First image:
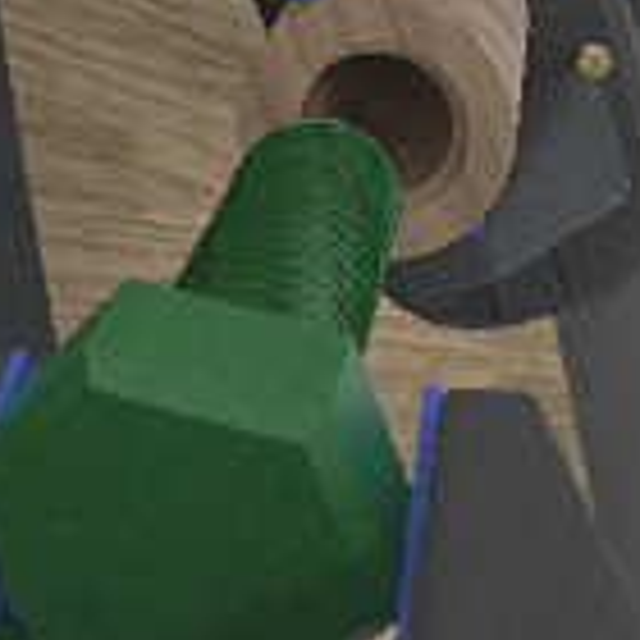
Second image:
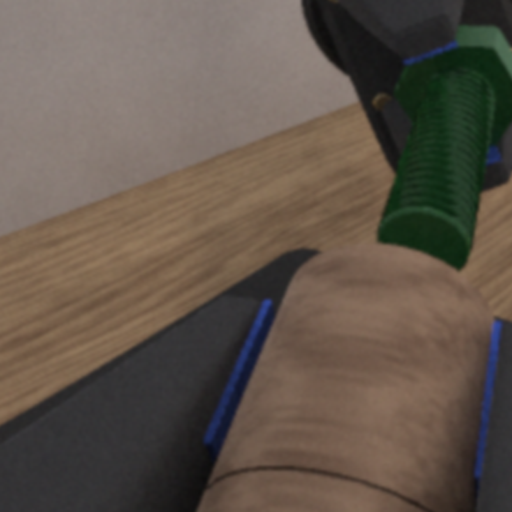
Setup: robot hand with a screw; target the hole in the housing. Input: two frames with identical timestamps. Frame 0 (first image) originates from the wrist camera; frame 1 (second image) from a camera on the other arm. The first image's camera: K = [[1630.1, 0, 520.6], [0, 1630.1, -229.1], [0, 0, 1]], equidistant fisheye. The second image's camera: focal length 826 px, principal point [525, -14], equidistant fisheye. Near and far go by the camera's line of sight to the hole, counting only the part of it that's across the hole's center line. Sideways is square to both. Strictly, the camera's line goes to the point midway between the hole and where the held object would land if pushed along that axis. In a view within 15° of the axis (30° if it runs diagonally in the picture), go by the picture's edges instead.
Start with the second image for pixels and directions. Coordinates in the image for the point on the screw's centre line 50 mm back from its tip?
[459, 99]
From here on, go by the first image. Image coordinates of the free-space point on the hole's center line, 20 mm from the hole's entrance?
[349, 200]
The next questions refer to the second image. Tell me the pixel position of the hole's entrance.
[389, 324]
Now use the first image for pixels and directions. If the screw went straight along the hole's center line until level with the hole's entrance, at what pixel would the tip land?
[348, 123]
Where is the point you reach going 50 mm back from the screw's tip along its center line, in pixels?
[209, 465]
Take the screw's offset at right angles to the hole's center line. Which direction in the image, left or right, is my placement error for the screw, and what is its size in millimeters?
Left, 2.8 mm
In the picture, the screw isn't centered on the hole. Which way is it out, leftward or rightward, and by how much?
Leftward, 2.8 mm
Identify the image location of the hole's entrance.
[374, 130]
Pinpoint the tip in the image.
[320, 193]
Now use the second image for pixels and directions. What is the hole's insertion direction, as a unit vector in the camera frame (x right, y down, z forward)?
[-0.05, 0.36, -0.93]
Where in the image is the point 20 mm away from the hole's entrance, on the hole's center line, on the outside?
[412, 237]
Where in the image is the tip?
[422, 247]
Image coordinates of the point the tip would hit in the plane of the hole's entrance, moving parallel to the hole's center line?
[401, 336]
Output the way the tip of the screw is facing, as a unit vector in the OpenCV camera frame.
[-0.05, 0.36, -0.93]
